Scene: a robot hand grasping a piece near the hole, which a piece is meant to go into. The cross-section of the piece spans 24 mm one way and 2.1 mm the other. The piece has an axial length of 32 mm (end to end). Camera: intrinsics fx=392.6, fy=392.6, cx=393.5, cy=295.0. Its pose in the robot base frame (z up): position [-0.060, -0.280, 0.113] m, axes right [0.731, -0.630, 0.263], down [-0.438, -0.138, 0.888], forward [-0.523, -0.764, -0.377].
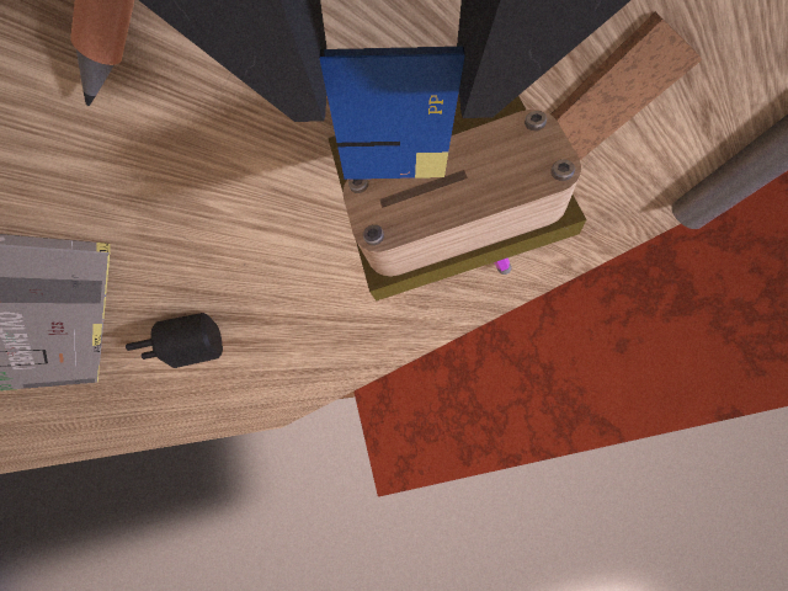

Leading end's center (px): (394, 175)
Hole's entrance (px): (423, 188)
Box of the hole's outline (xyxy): [379, 169, 467, 208]
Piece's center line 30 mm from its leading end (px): (392, 62)
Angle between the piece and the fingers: 0°
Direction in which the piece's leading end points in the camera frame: [0.01, 0.36, 0.93]
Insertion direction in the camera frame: [0.18, 0.34, 0.92]
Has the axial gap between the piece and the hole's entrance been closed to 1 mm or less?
No
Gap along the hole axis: 15 mm
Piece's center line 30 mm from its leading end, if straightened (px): (362, 66)
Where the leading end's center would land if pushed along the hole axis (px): (404, 208)
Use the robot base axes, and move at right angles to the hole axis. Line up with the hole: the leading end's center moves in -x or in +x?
+x
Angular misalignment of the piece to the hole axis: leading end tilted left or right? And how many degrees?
Left, 10°
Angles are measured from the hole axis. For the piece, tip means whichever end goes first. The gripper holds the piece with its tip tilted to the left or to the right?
The tip is tilted to the left.
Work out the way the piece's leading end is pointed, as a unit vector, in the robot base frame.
[-0.64, -0.77, -0.03]
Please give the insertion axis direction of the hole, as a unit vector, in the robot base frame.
[-0.50, -0.87, 0.00]
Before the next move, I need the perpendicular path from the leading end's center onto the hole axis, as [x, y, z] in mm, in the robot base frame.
[5.8, -3.3, -4.1]
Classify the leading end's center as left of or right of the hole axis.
Left
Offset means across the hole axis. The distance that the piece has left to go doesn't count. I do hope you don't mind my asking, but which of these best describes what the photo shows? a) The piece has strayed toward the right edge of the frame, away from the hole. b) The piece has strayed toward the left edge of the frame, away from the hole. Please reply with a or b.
b
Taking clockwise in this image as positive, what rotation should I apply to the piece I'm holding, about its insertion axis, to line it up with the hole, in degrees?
-15°
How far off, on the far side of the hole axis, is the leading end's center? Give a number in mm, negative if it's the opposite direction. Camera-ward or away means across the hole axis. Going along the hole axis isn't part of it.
-5
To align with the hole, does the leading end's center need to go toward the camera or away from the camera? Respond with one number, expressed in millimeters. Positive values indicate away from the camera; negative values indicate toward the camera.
5
